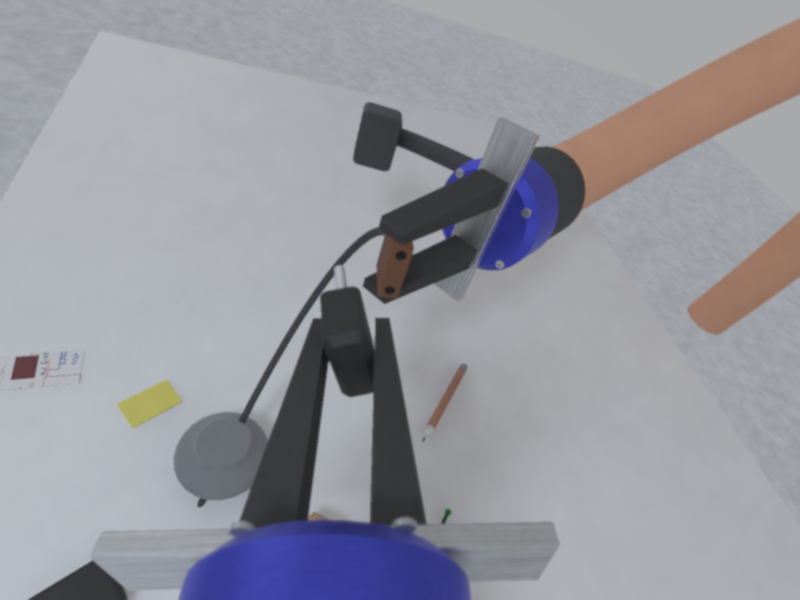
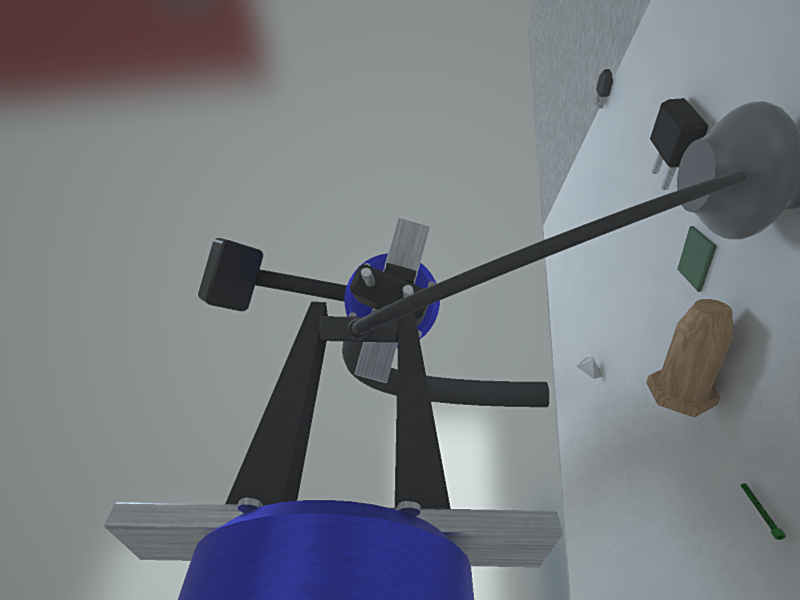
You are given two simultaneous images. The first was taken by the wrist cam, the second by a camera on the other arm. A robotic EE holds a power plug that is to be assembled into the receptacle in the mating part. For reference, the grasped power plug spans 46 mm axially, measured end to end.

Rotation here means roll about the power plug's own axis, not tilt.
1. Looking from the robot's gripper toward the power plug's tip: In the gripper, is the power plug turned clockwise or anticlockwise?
Anticlockwise
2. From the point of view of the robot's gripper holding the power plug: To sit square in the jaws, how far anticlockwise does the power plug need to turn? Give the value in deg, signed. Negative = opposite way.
-7
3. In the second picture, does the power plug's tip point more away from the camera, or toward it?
Toward
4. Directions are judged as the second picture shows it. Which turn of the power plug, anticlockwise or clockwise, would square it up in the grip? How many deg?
Anticlockwise, 7°
